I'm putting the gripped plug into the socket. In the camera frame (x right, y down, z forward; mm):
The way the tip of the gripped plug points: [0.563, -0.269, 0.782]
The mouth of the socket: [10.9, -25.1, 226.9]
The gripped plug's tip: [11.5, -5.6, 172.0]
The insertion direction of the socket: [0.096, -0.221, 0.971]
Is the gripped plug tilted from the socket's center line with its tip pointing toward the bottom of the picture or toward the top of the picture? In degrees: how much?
up, 5 degrees
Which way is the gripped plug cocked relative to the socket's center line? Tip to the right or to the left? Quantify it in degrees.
right, 29 degrees
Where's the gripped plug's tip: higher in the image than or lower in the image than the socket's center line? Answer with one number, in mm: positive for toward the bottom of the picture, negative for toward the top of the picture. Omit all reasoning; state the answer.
6.8
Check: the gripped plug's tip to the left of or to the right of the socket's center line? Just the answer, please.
right
